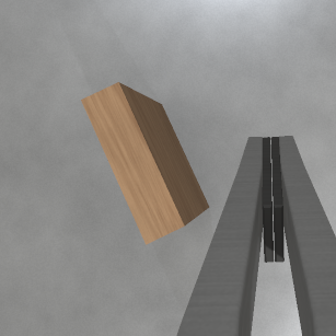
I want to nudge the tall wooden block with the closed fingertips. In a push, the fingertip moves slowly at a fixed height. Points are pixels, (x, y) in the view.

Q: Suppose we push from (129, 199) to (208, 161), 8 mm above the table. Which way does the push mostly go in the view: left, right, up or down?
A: right

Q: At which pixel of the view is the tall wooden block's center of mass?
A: (155, 161)

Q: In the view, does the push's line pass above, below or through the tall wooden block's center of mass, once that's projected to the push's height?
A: Below it

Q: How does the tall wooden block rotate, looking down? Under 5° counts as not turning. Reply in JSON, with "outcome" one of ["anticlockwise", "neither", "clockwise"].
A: {"outcome": "anticlockwise"}
